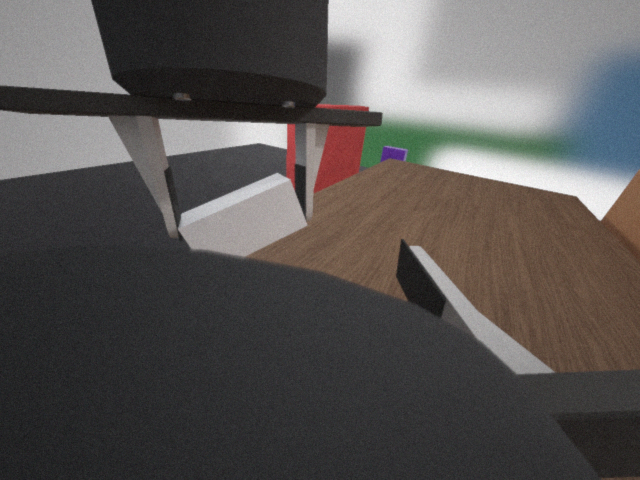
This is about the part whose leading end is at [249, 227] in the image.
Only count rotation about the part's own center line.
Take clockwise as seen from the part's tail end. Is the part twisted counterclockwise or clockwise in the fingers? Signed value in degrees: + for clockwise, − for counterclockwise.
20

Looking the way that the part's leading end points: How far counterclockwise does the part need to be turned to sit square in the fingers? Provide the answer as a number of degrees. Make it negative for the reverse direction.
20
